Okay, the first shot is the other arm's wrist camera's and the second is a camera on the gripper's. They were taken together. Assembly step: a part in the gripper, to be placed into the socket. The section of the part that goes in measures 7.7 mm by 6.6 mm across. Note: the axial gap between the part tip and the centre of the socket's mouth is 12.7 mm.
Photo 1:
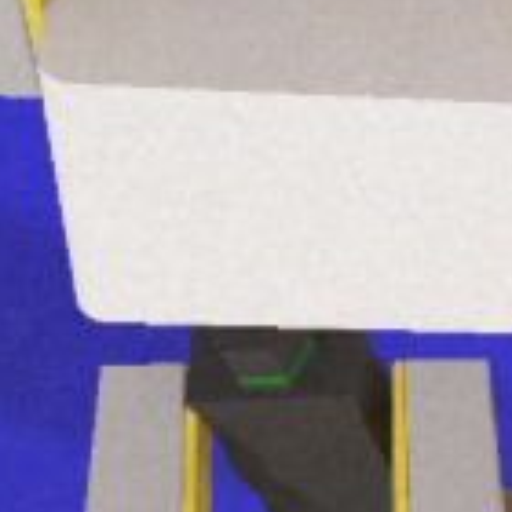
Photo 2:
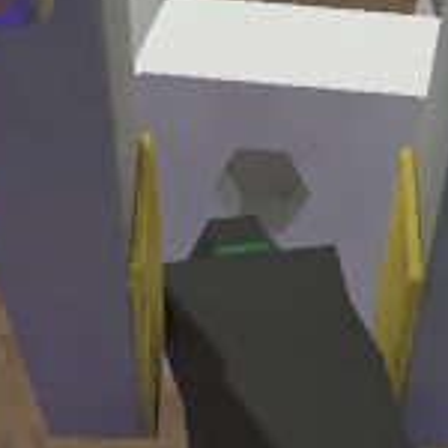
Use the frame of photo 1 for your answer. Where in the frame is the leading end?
[249, 311]

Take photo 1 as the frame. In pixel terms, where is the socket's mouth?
[269, 207]

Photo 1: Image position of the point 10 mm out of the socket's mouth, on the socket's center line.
[268, 289]

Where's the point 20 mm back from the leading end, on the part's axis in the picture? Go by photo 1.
[310, 419]

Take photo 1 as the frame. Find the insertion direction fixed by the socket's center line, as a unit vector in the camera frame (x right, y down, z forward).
[0.11, -0.58, -0.81]

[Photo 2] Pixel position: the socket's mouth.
[261, 191]

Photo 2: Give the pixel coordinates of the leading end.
[233, 251]

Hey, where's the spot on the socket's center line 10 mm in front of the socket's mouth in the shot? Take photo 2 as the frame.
[252, 241]

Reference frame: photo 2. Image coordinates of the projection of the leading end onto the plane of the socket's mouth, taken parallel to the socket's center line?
[246, 187]

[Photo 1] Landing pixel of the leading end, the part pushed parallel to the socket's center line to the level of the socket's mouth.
[249, 209]

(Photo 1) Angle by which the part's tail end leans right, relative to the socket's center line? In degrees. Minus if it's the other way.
15

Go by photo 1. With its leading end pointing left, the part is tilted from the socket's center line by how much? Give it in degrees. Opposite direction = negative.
15

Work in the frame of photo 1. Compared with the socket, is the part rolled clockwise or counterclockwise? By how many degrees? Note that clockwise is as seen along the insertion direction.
3° counterclockwise

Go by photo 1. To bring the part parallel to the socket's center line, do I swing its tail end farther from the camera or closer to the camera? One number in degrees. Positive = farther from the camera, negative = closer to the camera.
-4

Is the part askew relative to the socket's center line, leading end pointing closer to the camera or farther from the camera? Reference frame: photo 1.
Closer
